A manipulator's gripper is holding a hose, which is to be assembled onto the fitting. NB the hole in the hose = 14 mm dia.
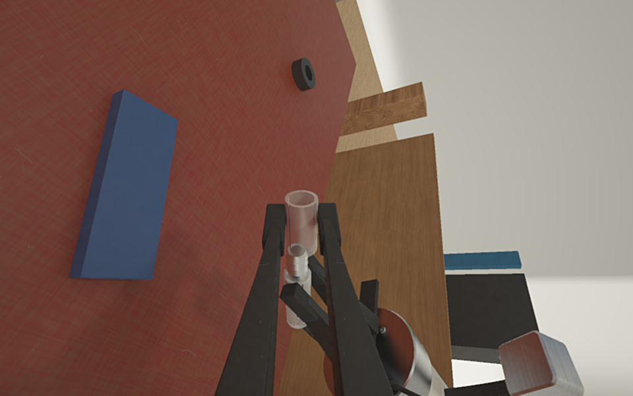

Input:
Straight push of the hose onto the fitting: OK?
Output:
Not yet. Swing the hose's back end 9 degrees toward the camera, pivoting on its leading end. Move the hose 3.2 mm left and 1.8 mm away from the camera. Then push it straight on.
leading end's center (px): (301, 248)
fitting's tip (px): (296, 249)
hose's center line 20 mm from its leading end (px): (301, 219)
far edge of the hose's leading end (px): (301, 238)
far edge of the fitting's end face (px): (296, 243)
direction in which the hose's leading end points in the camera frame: [-0.02, 0.86, 0.52]
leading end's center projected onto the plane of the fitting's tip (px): (301, 251)
